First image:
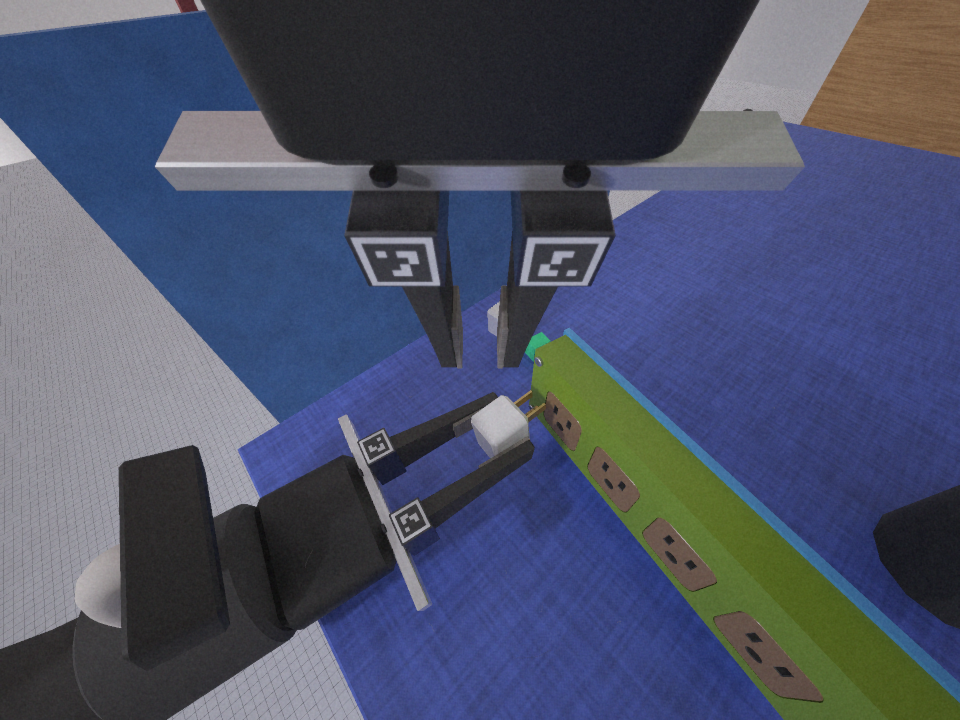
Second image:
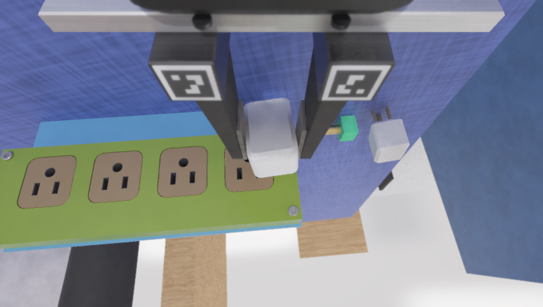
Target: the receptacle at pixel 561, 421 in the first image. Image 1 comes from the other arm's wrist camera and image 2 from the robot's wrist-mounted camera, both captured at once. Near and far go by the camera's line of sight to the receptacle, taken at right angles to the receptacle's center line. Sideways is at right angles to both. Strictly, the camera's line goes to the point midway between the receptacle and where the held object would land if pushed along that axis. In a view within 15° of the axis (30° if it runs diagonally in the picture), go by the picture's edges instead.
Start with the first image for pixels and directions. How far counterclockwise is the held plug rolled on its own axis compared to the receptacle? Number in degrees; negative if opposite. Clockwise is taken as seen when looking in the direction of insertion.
1.9
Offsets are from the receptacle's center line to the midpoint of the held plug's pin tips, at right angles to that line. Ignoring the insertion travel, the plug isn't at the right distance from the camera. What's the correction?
Bring it closer to the camera.
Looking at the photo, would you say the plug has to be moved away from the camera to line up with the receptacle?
No
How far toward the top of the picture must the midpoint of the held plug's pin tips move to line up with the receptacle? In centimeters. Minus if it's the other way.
-1.70
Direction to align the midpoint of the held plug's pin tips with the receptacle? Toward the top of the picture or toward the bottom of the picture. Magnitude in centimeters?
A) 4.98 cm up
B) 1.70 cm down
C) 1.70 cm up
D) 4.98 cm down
B
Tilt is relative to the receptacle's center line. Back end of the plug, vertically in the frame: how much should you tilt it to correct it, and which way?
7.3°, up
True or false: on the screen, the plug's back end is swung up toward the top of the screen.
False
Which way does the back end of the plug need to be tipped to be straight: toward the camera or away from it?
The back end needs to be tipped toward the camera.
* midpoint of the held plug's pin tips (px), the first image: (538, 403)
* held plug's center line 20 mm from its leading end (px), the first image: (515, 421)
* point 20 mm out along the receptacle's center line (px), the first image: (535, 436)
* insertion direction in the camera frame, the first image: [0.86, -0.41, 0.30]
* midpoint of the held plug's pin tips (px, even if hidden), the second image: (275, 162)
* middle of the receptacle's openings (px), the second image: (248, 165)
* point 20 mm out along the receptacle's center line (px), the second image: (246, 154)
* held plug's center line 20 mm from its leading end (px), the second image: (272, 147)
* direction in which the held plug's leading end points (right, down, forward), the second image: [0.09, 0.46, 0.88]
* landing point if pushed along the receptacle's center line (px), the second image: (275, 164)
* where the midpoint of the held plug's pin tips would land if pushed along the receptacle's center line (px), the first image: (543, 400)
